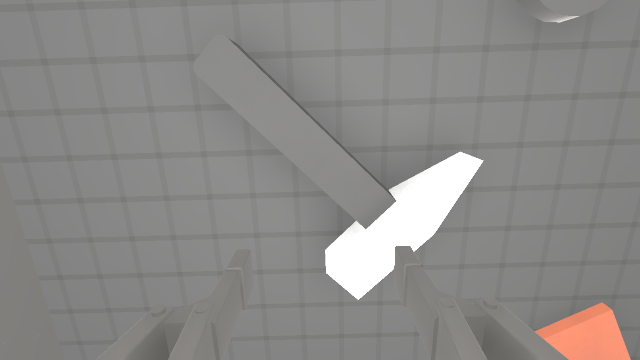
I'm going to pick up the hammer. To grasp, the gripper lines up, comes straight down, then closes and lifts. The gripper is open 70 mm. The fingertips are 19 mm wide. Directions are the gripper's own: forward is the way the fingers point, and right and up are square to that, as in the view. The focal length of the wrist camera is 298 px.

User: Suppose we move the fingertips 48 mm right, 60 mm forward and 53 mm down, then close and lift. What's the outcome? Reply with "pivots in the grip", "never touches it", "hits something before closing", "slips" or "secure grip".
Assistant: slips

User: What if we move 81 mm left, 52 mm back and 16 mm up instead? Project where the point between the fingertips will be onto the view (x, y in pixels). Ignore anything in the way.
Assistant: (65, 318)

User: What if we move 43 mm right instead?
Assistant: (410, 264)

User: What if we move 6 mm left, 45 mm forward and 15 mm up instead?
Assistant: (312, 206)

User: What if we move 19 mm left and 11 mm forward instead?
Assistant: (287, 256)
